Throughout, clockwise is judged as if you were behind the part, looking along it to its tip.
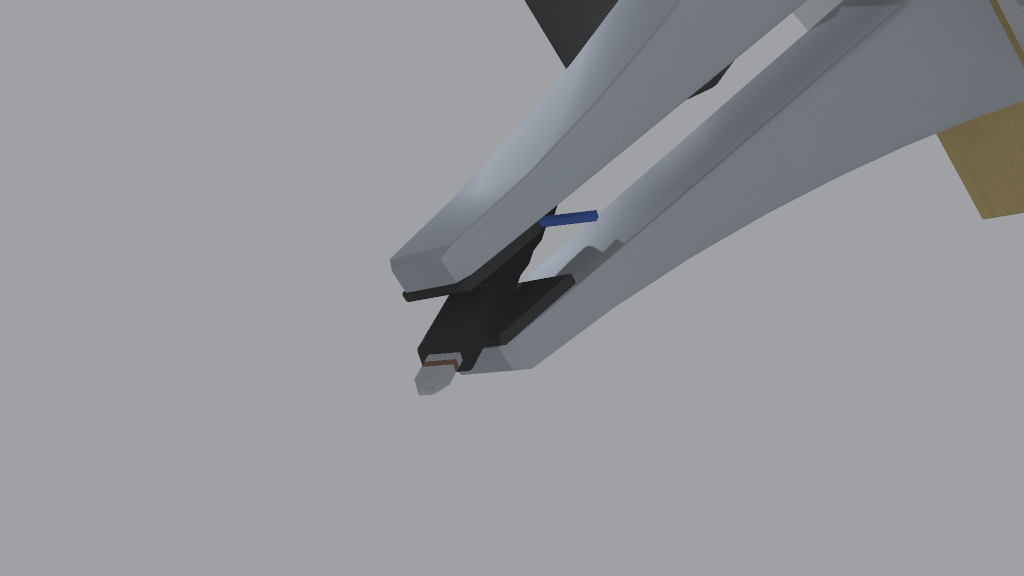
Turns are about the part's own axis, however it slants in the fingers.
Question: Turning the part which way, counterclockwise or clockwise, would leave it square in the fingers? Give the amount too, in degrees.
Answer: 19° clockwise
